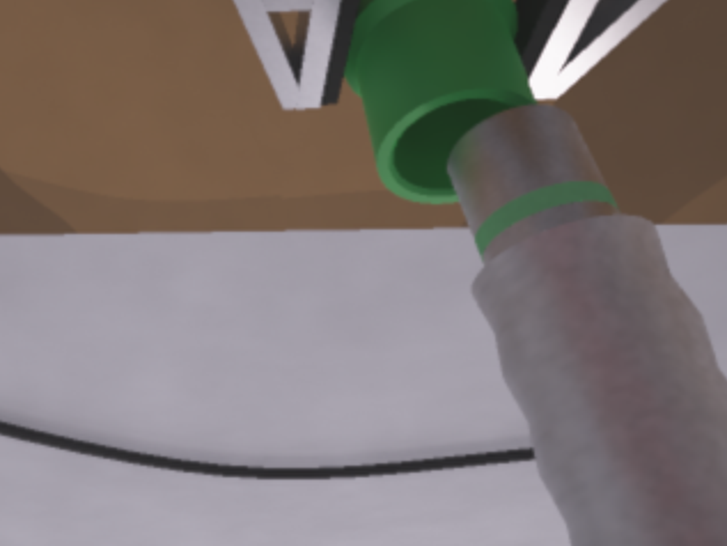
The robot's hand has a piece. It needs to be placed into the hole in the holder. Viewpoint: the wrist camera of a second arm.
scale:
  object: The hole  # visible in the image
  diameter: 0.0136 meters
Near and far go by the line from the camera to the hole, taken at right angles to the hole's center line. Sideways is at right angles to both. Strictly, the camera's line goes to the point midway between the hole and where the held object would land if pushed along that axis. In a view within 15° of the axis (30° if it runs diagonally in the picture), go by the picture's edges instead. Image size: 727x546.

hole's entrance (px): (458, 150)
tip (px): (507, 144)
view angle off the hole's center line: 48.5°
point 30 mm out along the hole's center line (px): (533, 398)
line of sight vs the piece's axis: 57.8°
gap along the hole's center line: 3 mm
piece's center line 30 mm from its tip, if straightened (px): (600, 407)
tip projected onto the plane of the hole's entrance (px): (501, 126)

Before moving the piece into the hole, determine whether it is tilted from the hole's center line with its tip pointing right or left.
left

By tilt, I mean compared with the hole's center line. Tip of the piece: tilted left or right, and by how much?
Left by 3.6°

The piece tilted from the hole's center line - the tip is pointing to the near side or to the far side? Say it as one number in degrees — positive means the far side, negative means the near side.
-8.4

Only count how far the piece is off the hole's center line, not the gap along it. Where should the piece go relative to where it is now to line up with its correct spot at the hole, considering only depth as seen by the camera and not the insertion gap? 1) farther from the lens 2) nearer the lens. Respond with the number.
1
